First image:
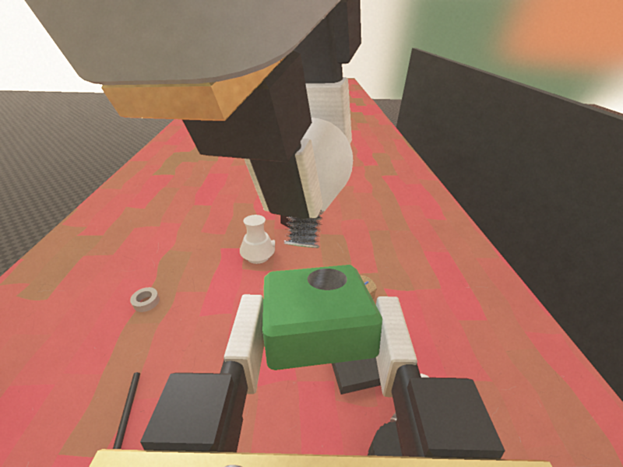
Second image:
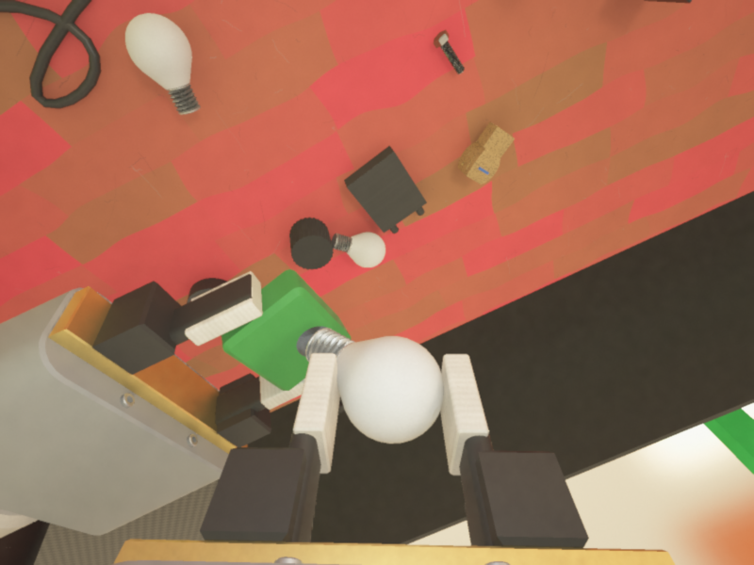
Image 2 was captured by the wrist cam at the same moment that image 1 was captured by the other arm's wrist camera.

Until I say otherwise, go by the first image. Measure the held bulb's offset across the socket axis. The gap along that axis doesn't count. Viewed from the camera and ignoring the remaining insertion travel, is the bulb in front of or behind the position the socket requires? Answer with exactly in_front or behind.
behind
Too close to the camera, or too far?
Too far.
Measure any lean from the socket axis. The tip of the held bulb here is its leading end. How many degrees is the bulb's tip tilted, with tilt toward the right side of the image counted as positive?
-8°
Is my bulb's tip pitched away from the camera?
No.
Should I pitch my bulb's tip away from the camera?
Yes.
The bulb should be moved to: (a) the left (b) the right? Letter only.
b
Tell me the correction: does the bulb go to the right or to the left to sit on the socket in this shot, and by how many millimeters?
To the right, 9.4 millimeters
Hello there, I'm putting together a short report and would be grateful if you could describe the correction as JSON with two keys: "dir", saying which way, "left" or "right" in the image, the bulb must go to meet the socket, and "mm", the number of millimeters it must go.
{"dir": "right", "mm": 9.4}
